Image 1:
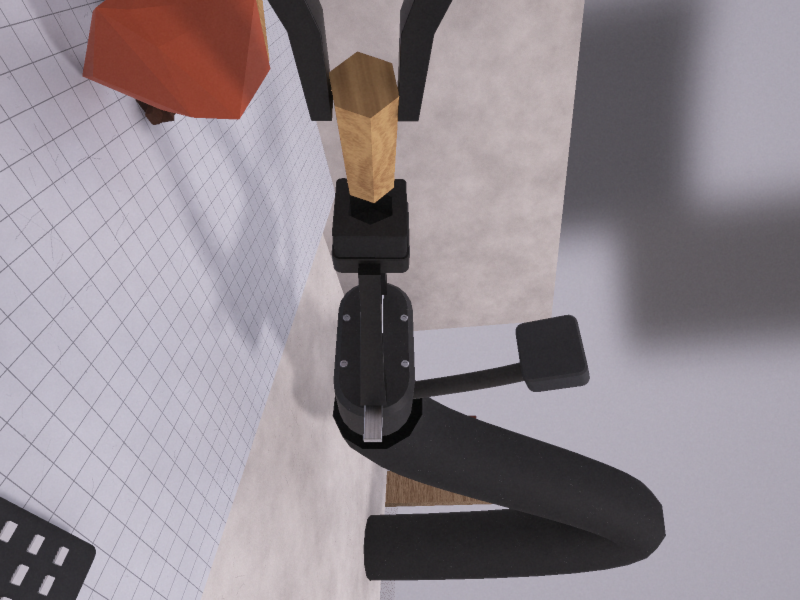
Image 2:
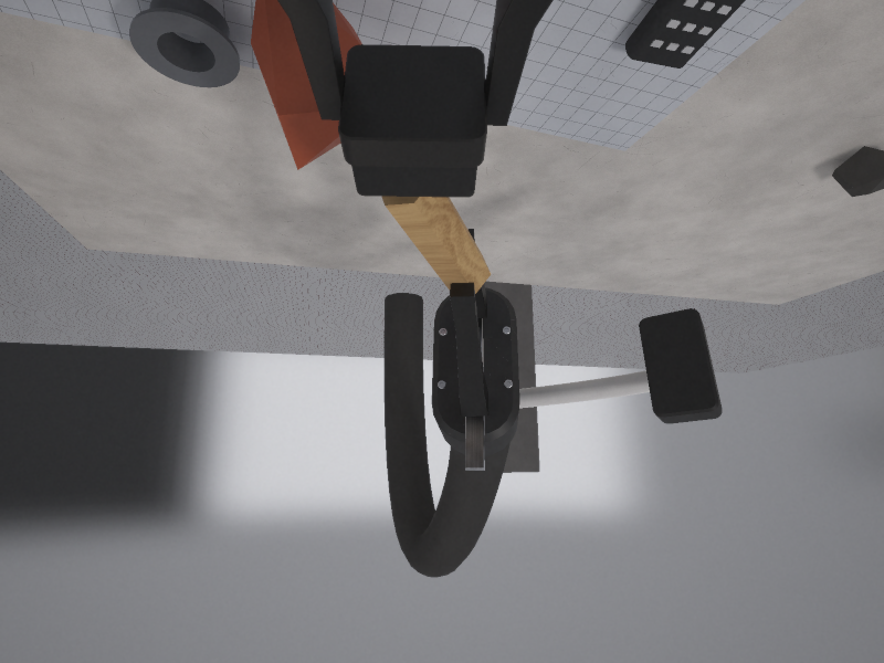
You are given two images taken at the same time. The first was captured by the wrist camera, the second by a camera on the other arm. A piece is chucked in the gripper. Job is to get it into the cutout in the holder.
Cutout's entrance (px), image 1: [370, 206]
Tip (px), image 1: [369, 179]
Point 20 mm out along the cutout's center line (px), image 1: [369, 170]
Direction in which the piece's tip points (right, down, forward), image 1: [-0.04, 0.17, 0.98]
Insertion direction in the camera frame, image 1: [-0.03, 0.53, 0.85]
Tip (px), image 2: [405, 180]
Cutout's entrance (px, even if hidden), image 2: [417, 155]
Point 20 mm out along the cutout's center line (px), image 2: [418, 198]
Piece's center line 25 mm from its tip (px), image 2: [434, 224]
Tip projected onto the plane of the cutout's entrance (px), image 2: [403, 155]
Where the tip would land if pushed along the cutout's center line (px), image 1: [370, 199]
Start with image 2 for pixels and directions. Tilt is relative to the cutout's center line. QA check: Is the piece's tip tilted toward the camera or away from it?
The tip is tilted 2° away from the camera.
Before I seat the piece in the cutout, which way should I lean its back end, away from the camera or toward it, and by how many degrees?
Away from the camera, by 2 degrees.
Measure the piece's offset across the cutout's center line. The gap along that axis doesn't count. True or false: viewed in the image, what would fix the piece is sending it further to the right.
True
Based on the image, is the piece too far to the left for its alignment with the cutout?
Yes
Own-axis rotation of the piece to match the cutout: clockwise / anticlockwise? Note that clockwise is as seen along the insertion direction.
Clockwise
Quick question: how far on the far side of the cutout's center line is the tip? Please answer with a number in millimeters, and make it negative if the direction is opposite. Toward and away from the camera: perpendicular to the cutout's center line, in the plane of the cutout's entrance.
0.5
